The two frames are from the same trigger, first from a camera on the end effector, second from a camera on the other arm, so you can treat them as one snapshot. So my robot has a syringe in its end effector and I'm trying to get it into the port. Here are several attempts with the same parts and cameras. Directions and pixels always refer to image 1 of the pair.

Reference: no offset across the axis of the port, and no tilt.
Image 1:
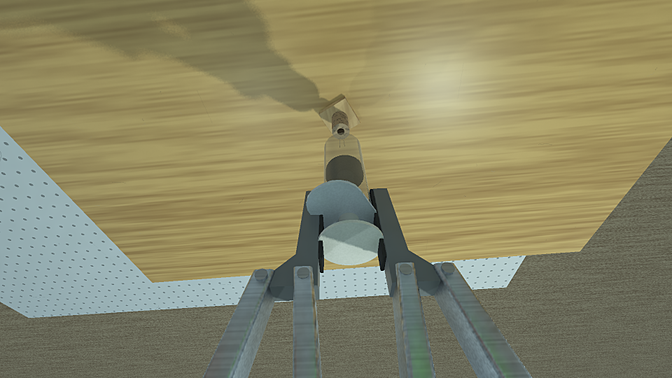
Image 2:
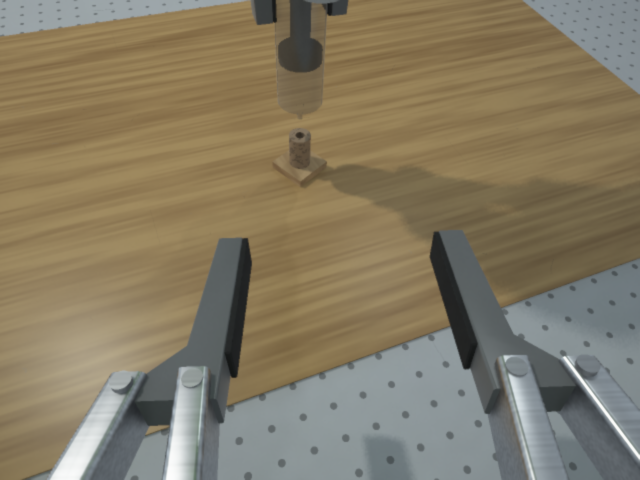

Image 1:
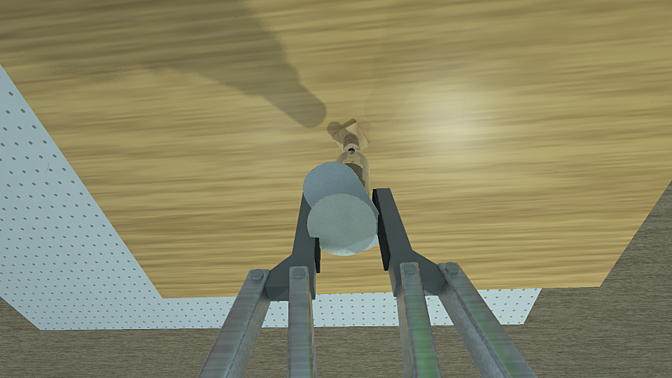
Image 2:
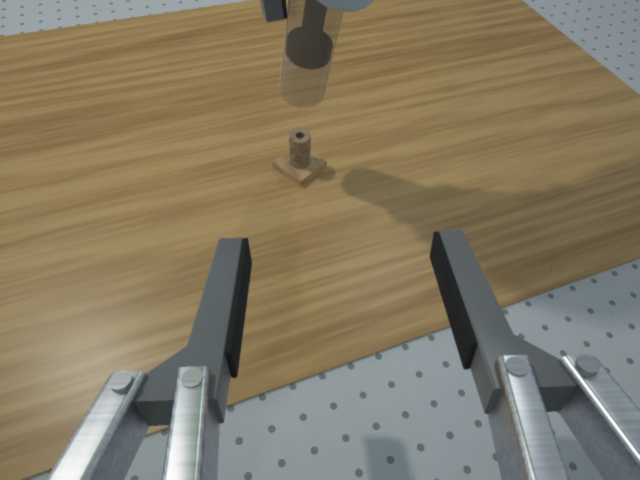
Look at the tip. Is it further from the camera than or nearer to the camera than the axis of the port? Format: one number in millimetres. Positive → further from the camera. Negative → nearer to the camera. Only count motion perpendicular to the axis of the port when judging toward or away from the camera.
0
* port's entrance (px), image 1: (351, 151)
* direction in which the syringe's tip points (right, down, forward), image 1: [0.11, -0.39, 0.91]

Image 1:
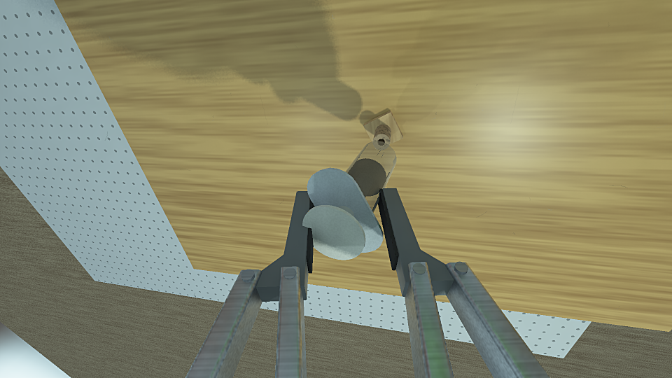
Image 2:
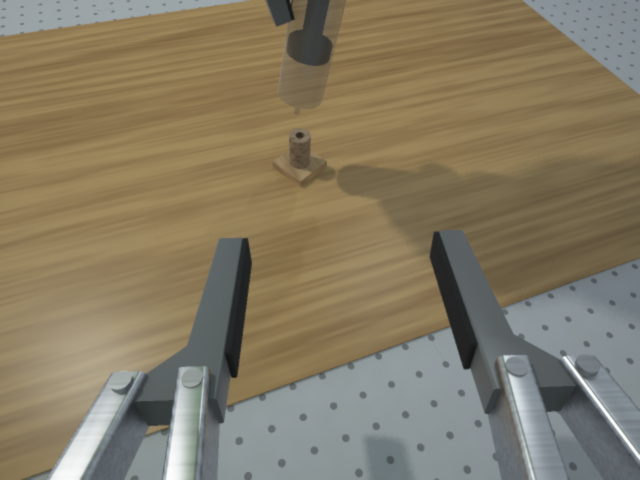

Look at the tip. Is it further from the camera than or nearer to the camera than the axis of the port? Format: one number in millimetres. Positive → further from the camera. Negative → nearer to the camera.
0
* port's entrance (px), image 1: (381, 142)
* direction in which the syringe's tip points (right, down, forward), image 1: [0.37, -0.52, 0.77]

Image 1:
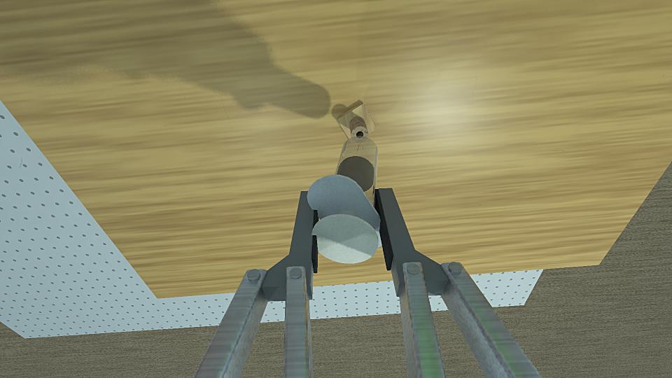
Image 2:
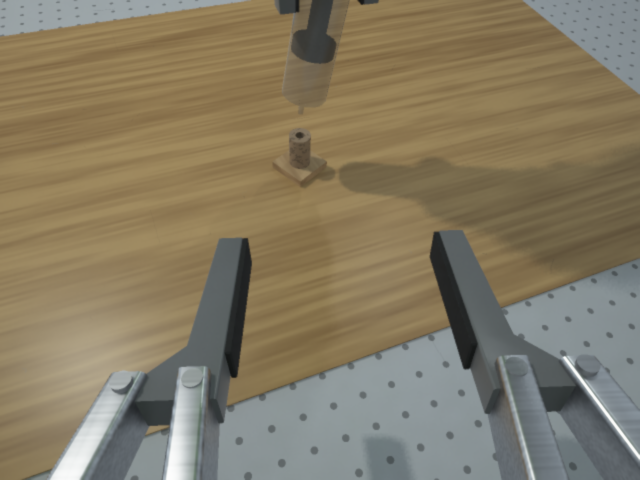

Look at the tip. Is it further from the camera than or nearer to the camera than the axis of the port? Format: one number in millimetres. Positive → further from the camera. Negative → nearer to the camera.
1
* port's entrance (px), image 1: (359, 134)
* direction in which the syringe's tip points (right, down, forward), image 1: [0.16, -0.60, 0.78]

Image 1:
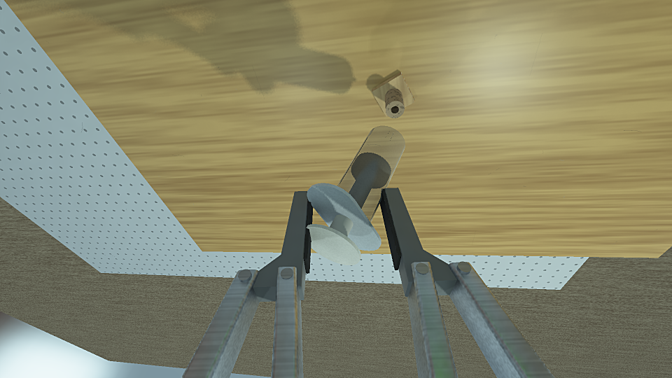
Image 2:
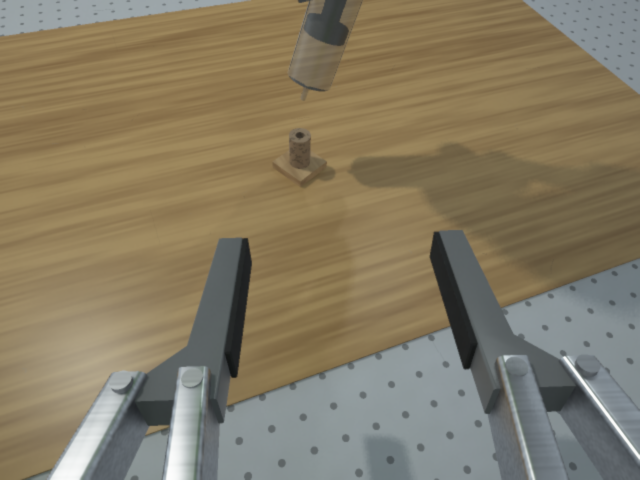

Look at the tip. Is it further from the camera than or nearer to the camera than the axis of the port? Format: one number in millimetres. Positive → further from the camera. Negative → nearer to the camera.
4
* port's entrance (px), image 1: (395, 109)
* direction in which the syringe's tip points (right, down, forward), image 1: [0.43, -0.71, 0.56]

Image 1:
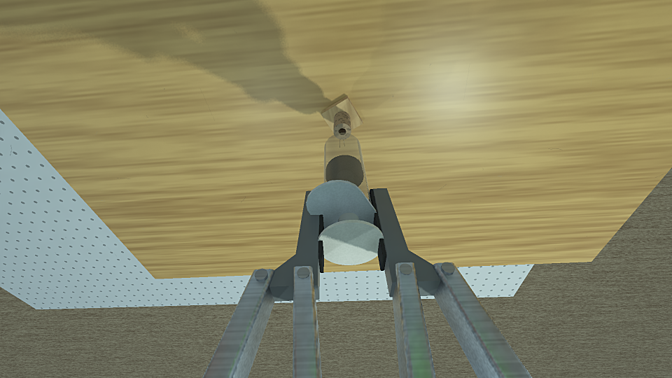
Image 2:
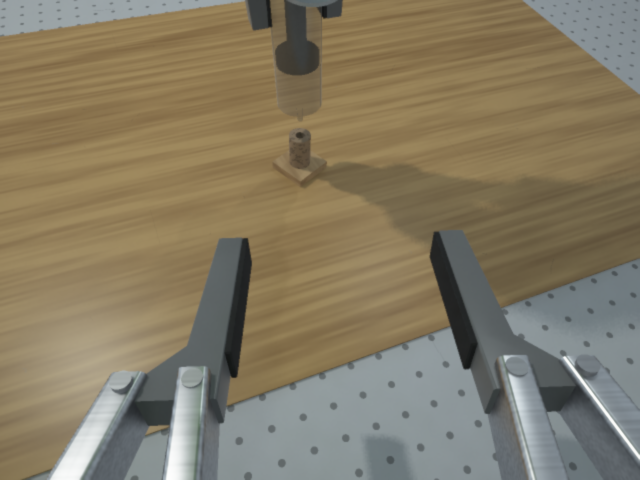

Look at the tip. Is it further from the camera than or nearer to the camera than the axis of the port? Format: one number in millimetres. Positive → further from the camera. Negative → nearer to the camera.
1
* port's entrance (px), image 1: (342, 131)
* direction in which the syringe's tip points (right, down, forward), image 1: [-0.02, -0.65, 0.76]
